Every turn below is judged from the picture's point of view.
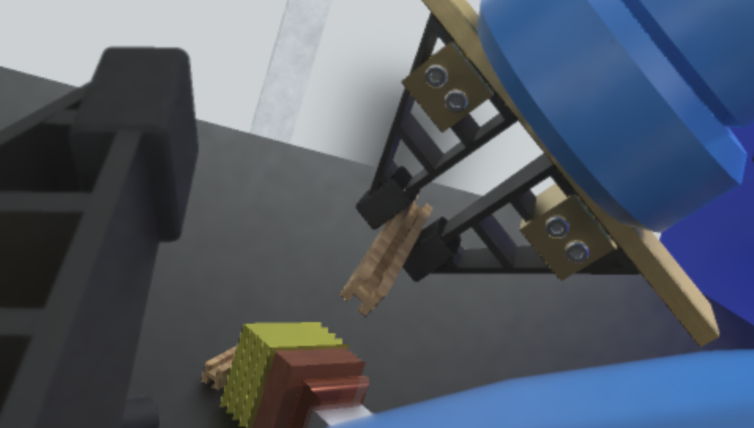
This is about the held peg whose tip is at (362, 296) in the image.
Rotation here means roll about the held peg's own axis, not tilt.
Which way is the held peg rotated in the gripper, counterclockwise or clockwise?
counterclockwise
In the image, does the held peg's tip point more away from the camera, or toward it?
toward
